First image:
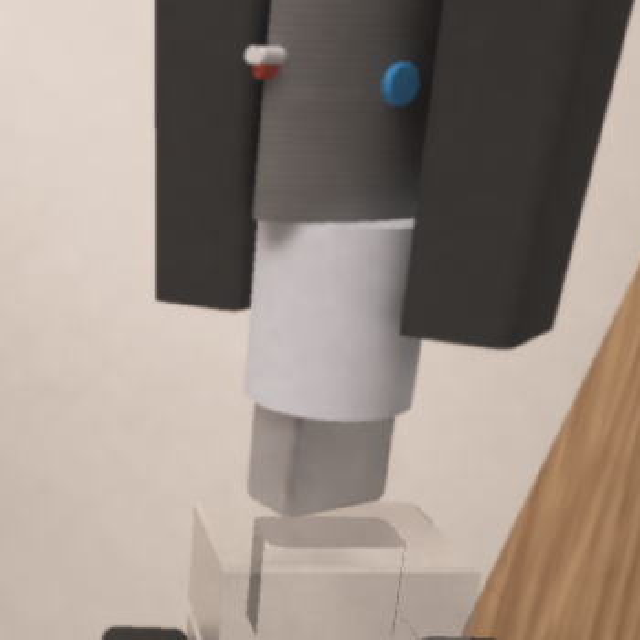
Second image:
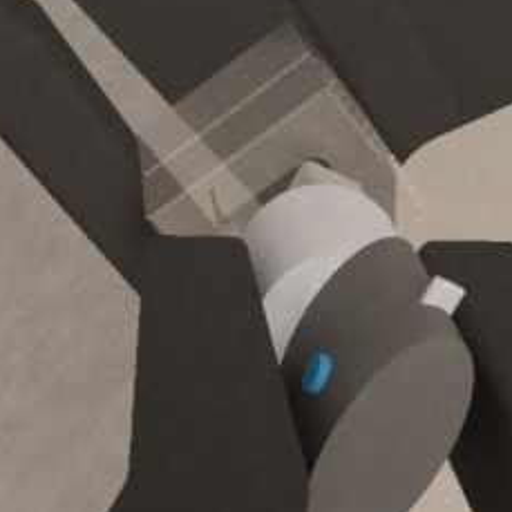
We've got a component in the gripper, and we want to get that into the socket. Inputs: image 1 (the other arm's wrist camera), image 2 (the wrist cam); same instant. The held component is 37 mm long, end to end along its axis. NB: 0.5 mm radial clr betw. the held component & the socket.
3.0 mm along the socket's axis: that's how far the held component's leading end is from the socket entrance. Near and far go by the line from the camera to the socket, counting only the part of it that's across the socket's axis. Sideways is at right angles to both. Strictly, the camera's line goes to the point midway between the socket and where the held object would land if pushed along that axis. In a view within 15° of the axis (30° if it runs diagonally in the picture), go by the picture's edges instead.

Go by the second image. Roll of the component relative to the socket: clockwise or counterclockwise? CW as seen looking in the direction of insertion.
counterclockwise
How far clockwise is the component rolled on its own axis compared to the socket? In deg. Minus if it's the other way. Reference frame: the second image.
-25
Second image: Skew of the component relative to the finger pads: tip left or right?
right
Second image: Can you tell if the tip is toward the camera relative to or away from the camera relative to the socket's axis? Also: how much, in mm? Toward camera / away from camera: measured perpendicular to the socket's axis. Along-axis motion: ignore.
toward, 0.5 mm
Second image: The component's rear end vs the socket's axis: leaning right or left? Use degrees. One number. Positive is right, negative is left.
-1
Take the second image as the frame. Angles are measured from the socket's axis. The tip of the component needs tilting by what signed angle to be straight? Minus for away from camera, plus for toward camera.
+3°
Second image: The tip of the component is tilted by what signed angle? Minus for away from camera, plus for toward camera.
-3°
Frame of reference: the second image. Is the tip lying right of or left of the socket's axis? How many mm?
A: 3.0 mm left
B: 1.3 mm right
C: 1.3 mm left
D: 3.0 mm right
B
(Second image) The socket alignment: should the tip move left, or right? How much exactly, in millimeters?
left, 1.3 mm
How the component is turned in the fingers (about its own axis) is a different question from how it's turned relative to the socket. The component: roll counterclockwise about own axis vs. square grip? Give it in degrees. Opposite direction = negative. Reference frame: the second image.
-25
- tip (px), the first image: (314, 497)
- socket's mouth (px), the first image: (328, 531)
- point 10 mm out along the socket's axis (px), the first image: (341, 411)
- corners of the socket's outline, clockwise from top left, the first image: (251, 516), (383, 517), (410, 547), (268, 547)
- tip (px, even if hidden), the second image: (305, 221)
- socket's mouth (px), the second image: (287, 217)
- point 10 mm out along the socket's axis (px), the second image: (304, 267)
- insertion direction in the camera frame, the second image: [0.03, -0.33, 0.94]
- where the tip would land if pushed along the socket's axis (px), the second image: (300, 207)
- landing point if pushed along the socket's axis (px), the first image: (311, 531)
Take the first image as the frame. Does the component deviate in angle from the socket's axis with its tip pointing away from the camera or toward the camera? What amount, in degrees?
away, 3°
